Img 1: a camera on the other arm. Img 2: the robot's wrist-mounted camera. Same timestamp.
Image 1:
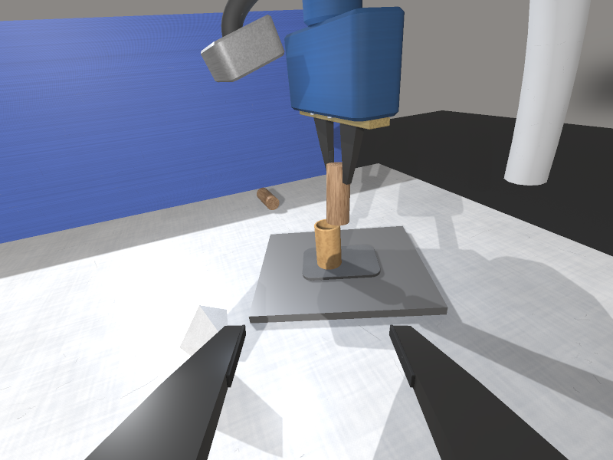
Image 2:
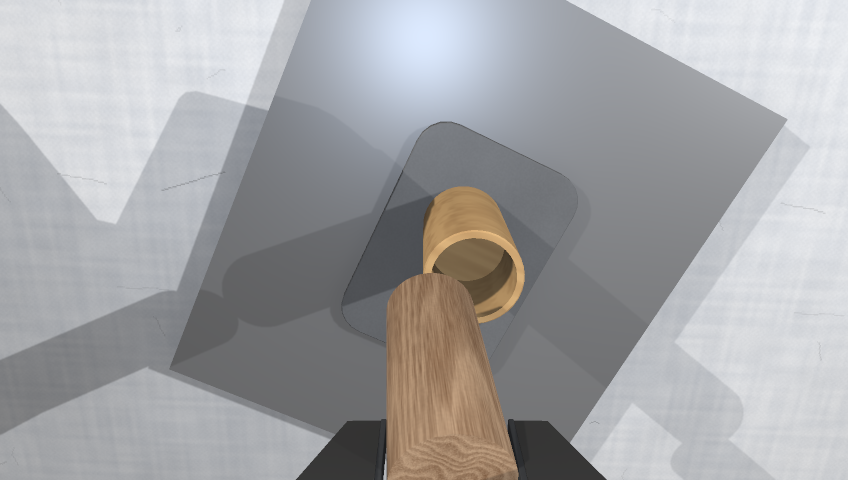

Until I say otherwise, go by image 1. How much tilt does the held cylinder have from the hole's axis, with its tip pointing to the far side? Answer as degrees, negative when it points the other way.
-5
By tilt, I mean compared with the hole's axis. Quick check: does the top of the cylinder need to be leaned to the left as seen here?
Yes.
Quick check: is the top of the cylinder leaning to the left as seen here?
No.
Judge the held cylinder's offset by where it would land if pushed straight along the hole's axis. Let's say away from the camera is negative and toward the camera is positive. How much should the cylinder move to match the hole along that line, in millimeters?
-8 mm
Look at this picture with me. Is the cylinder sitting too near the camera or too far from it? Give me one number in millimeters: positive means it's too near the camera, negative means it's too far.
+8 mm
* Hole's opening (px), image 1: (327, 224)
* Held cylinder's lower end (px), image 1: (337, 221)
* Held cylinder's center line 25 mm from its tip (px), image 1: (338, 198)
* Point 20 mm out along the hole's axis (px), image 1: (326, 207)
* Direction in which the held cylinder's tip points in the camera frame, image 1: [0.03, 0.92, 0.40]
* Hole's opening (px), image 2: (473, 278)
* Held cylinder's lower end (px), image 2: (430, 311)
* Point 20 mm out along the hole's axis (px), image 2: (480, 311)
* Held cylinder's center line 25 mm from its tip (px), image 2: (437, 369)
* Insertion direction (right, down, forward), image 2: [0.00, -0.33, 0.94]
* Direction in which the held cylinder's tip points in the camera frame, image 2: [-0.06, -0.41, 0.91]
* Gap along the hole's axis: 0.007 m
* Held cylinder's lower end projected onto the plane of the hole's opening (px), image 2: (429, 301)
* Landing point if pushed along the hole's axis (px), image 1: (338, 227)
